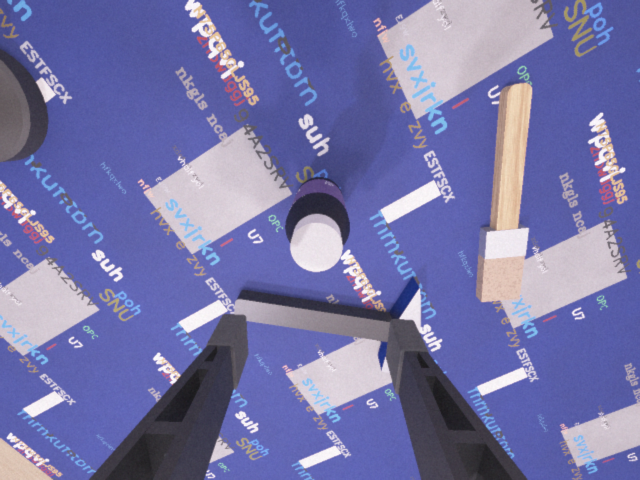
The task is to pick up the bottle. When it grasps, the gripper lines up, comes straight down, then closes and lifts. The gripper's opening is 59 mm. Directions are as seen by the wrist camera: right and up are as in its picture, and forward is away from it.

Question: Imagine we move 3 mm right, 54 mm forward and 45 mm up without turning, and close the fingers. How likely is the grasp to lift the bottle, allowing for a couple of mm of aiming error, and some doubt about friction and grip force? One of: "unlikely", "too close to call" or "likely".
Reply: likely
